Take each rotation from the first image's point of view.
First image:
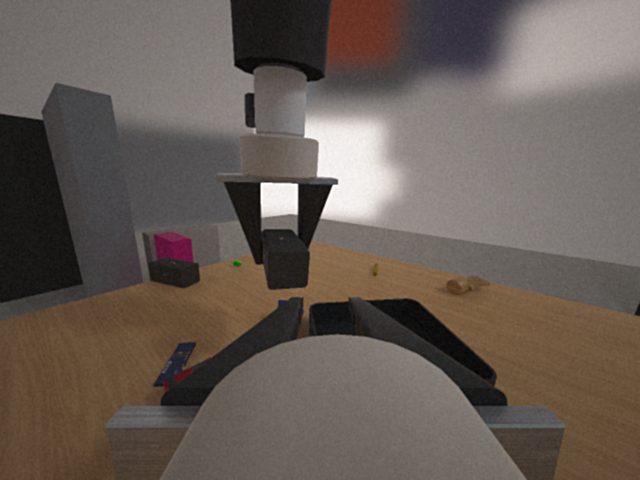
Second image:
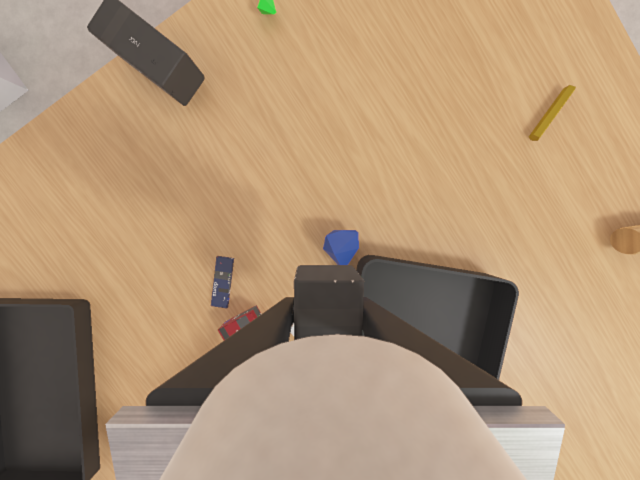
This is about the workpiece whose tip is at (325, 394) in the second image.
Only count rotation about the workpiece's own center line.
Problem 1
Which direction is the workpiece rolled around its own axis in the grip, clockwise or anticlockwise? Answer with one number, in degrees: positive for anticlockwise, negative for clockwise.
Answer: -2
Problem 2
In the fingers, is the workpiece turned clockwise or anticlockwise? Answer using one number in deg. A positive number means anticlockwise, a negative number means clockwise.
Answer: -2
